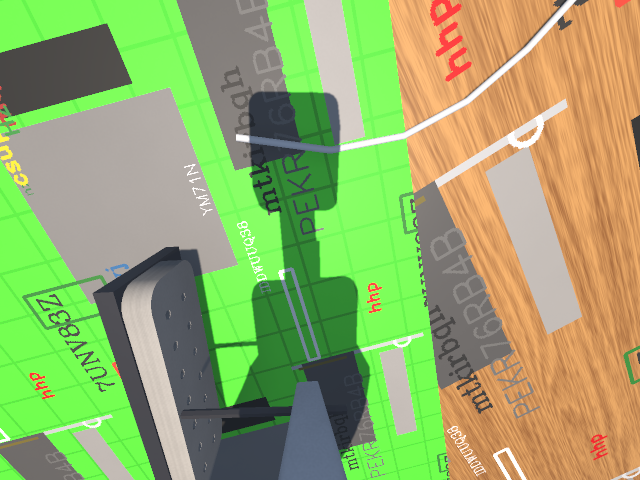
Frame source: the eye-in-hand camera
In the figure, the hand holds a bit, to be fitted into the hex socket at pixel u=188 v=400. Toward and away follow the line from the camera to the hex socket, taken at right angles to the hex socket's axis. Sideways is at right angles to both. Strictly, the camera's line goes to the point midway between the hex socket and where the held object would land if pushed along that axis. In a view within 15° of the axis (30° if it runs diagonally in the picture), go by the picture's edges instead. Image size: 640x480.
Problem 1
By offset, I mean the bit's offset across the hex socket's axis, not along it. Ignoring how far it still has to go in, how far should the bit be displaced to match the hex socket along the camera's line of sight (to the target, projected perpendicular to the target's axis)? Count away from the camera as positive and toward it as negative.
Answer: +7.3 mm
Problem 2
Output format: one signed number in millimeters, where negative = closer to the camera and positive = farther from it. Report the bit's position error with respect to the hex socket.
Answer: -7.3
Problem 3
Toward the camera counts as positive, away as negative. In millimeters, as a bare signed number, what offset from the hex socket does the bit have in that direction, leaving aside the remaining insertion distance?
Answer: 7.3
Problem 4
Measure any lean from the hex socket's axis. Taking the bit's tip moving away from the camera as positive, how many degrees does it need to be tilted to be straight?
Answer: -3°
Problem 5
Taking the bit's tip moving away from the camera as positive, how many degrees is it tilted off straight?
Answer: 3°
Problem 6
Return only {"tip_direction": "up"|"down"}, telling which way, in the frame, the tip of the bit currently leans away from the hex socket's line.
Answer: {"tip_direction": "up"}
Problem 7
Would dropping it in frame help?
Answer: No
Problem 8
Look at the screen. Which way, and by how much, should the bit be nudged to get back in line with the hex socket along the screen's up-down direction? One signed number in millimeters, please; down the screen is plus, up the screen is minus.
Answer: -4.6 mm
